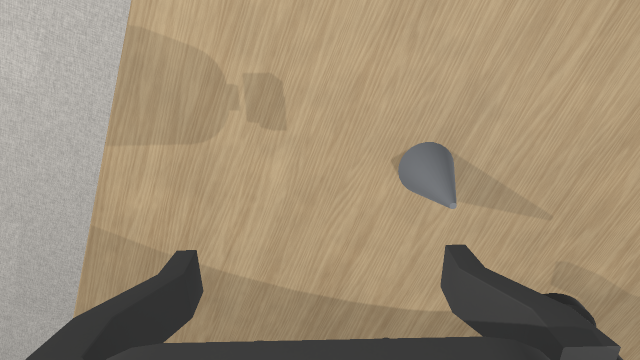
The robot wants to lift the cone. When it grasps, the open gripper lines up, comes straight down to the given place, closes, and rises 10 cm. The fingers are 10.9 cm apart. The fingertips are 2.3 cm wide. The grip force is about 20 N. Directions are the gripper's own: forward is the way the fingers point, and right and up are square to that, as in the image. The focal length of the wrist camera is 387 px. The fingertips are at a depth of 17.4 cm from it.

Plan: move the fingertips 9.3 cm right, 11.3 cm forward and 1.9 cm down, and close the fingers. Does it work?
Yes.

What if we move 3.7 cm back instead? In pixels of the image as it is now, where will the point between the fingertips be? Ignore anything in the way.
(322, 329)

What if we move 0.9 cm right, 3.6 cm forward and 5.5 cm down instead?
(338, 309)

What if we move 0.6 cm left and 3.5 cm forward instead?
(309, 230)

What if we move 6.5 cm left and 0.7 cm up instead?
(174, 258)

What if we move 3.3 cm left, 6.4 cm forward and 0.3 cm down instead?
(265, 210)

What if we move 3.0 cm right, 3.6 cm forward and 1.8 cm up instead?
(378, 197)

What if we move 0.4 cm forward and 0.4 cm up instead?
(321, 256)
